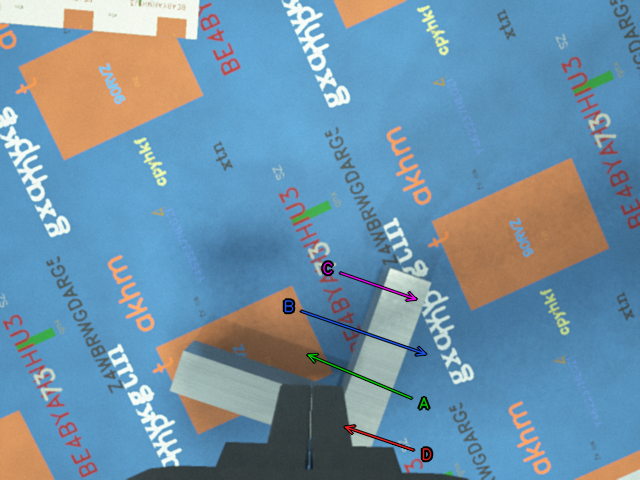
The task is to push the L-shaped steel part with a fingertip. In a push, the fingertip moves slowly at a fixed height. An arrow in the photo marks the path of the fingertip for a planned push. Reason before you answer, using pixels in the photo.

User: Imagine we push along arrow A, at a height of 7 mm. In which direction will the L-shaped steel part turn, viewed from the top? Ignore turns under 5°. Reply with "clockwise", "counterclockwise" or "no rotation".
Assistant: Center of mass: (320, 373)
Path: (411, 398) to (308, 355)
Looking along the push, its line passes 6 mm right of the center of mass.
Pushing on the right turns it counterclockwise.
Answer: counterclockwise
